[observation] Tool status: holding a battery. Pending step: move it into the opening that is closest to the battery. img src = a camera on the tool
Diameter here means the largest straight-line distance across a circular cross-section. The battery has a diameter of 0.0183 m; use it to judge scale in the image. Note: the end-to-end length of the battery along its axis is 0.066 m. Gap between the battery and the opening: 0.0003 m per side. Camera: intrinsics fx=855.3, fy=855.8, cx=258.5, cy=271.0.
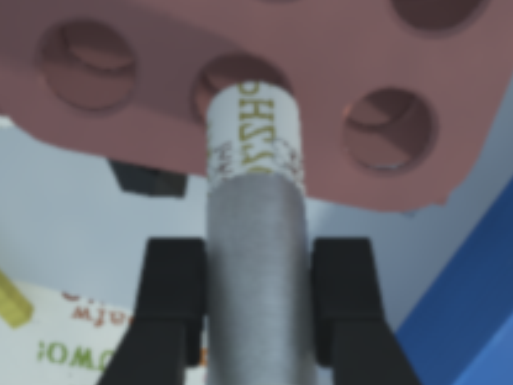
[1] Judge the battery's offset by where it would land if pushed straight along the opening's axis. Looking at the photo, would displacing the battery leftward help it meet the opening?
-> Yes

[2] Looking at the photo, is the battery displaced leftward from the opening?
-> No

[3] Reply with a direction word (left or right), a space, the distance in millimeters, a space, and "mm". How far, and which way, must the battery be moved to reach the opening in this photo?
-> left 2.3 mm

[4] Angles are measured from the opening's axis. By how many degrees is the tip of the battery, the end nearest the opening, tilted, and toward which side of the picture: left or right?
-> 2° to the left

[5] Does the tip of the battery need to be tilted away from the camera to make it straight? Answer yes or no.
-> yes

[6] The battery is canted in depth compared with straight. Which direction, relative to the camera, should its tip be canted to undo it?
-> Away from the camera

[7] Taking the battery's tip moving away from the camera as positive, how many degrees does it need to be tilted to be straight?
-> 21°
